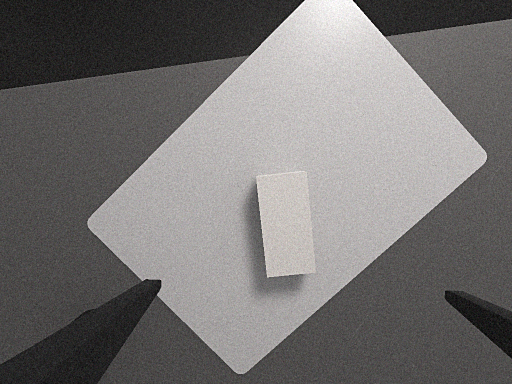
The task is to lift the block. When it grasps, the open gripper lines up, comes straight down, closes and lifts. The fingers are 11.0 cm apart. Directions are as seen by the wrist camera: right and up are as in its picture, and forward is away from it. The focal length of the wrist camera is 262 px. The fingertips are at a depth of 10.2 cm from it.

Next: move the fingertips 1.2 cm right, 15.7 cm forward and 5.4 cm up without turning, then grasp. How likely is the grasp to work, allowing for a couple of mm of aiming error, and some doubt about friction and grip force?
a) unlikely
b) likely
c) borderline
c
